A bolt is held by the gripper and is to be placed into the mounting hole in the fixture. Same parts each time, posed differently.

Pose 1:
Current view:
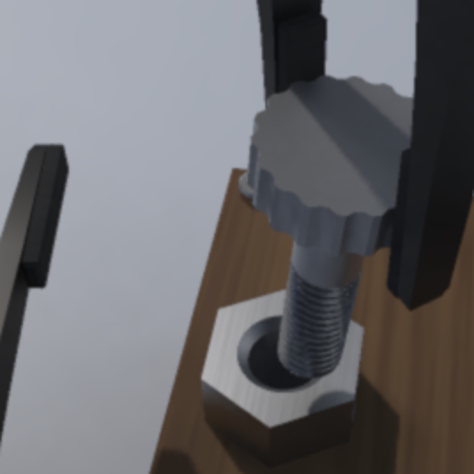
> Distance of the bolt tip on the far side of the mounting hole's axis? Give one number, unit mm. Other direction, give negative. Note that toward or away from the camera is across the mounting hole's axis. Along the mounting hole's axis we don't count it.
-4.3
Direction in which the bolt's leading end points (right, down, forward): [-0.09, 0.67, 0.73]

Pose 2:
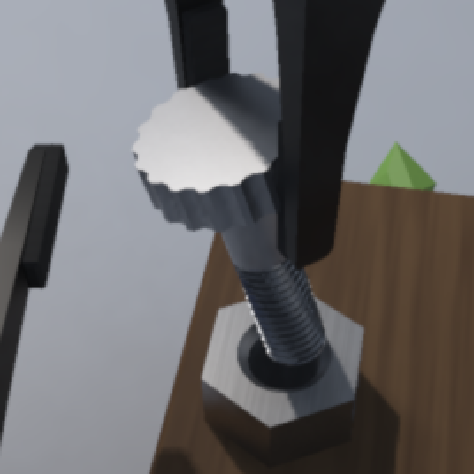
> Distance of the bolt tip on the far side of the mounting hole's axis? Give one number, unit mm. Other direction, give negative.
1.0
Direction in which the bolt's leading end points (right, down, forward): [0.23, 0.72, 0.66]

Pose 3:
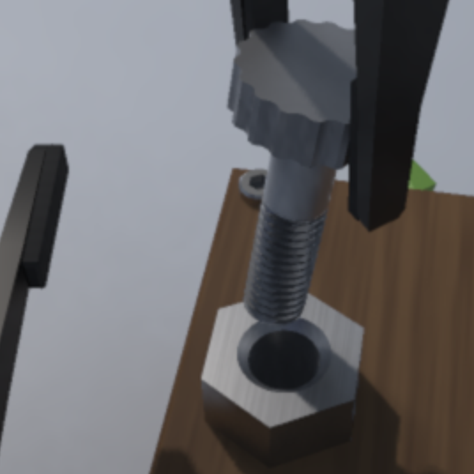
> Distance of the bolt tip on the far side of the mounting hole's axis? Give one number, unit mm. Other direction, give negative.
3.7
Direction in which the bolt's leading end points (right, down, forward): [-0.16, 0.76, 0.63]

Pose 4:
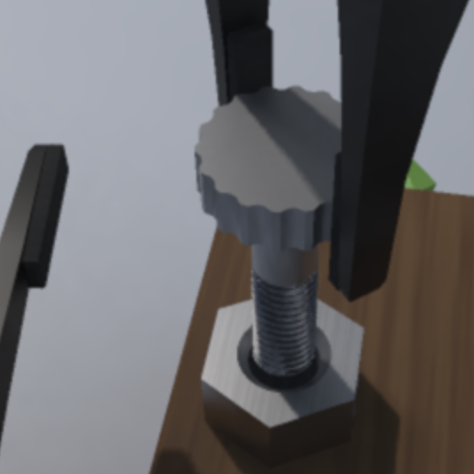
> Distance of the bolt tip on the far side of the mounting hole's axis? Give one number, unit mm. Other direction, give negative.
0.0
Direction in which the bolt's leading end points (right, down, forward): [-0.01, 0.70, 0.71]

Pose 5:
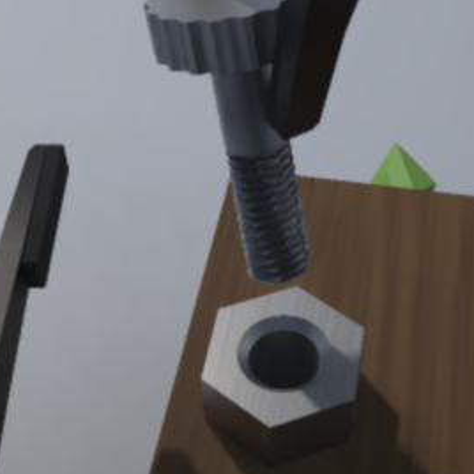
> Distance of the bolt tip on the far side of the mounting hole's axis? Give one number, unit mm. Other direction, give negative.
5.3
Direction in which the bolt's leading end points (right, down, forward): [0.14, 0.87, 0.47]

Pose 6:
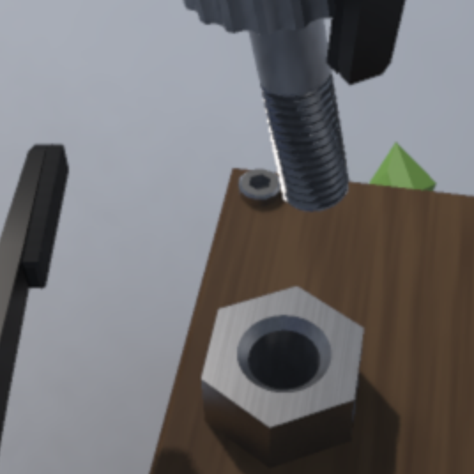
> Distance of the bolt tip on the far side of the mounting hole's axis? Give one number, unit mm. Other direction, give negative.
6.4
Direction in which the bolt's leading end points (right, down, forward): [0.14, 0.69, 0.71]

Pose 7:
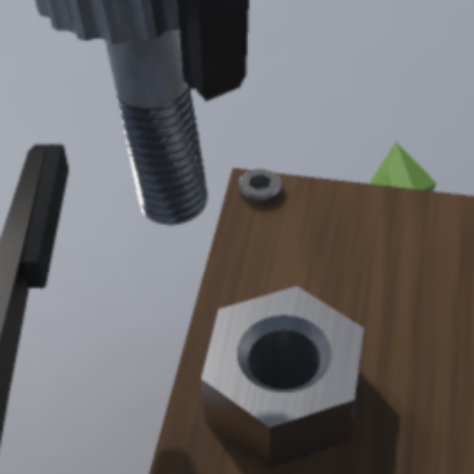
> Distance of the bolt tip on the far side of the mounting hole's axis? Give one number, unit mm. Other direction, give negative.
5.8
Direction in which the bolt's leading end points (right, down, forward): [0.06, 0.71, 0.70]
